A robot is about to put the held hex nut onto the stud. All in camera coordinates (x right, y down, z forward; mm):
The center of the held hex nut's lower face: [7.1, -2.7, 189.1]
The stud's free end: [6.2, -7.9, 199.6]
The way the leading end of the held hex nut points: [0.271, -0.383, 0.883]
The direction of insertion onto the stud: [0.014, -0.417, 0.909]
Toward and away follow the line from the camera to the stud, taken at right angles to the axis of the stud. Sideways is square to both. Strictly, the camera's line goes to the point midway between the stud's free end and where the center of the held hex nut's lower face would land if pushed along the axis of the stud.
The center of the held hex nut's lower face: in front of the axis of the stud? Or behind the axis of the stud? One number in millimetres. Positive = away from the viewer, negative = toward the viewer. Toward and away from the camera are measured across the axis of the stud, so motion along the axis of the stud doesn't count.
0
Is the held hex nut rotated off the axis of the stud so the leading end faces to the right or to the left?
Right
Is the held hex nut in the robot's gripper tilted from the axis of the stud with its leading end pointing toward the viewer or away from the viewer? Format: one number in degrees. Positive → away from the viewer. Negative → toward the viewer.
2
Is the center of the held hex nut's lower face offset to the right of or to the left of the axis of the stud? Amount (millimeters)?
1 mm right
